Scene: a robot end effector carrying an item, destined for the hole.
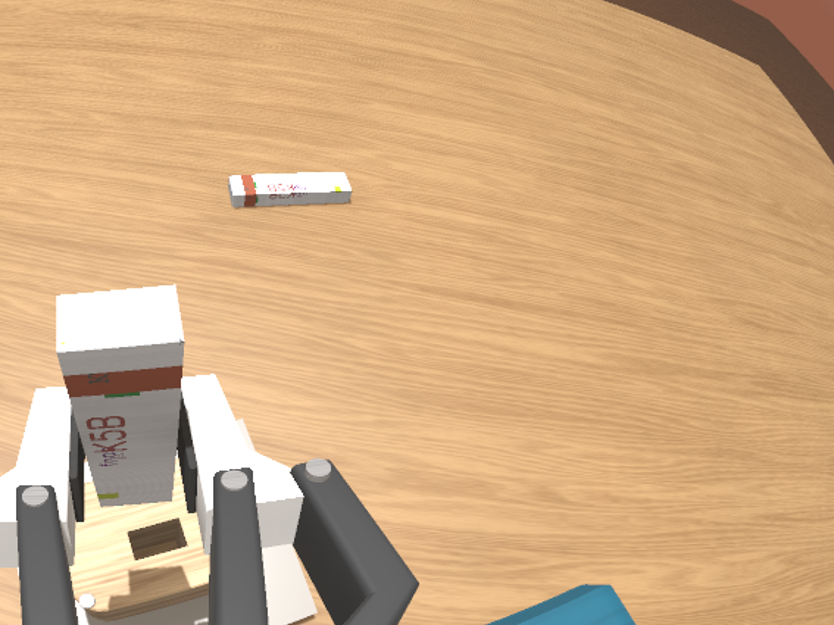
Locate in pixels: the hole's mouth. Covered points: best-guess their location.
(157, 539)
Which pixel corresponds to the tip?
(135, 486)
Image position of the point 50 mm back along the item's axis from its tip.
(127, 412)
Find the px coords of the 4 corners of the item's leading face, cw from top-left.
(102, 474), (165, 468), (168, 499), (103, 504)
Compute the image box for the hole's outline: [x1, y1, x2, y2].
[126, 517, 187, 560]
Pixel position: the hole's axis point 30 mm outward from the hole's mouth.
(157, 519)
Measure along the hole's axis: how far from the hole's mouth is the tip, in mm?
Can't tell exactly when looking along the axis: roughly 61 to 86 mm. A look from the side would settle it.
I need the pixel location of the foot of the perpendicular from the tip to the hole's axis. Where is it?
(158, 483)
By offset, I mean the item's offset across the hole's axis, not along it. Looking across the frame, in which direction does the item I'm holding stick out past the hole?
To the left.
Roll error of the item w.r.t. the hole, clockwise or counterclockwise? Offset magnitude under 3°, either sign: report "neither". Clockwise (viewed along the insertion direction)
clockwise
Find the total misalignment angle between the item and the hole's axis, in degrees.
0°
